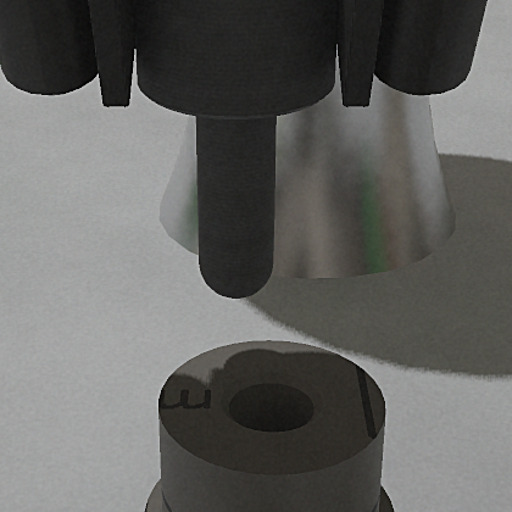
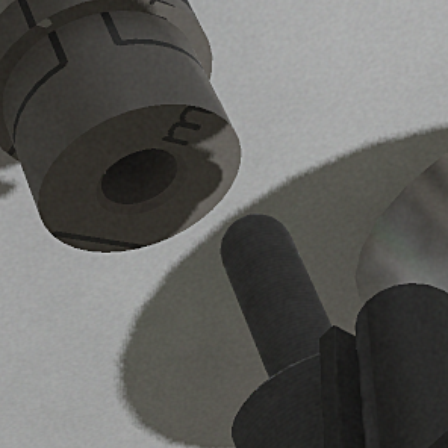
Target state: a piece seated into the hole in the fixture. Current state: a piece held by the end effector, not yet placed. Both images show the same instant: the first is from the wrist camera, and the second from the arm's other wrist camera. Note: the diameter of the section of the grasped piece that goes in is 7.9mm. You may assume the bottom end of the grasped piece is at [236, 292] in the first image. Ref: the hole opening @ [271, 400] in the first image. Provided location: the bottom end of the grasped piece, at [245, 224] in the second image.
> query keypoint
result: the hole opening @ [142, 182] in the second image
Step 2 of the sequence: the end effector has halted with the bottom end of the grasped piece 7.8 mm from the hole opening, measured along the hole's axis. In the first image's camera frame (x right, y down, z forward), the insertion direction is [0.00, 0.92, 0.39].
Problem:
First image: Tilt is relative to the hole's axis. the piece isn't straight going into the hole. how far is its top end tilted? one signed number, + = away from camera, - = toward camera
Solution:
-3.5°
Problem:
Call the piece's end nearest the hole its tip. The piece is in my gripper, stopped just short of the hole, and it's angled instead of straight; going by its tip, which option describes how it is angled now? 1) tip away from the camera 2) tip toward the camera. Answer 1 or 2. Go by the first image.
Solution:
1
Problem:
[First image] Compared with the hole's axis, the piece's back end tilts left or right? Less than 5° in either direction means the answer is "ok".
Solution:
ok
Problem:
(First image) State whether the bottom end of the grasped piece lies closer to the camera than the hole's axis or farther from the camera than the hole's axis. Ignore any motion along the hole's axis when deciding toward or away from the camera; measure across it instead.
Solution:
Farther
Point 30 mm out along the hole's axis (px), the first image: [276, 123]
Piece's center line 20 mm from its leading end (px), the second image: [308, 371]
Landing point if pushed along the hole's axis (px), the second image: [220, 172]
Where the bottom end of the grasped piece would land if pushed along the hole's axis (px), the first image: [236, 354]
